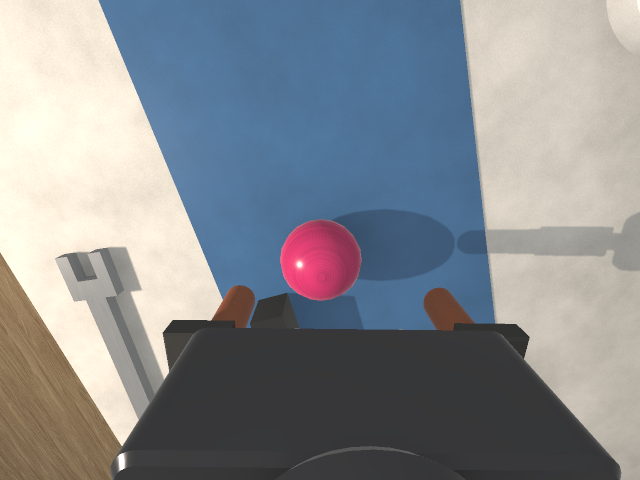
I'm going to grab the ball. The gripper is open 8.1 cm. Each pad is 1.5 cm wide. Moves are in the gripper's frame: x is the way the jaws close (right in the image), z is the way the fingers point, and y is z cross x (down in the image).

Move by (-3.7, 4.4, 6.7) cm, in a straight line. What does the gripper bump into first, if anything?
Nothing
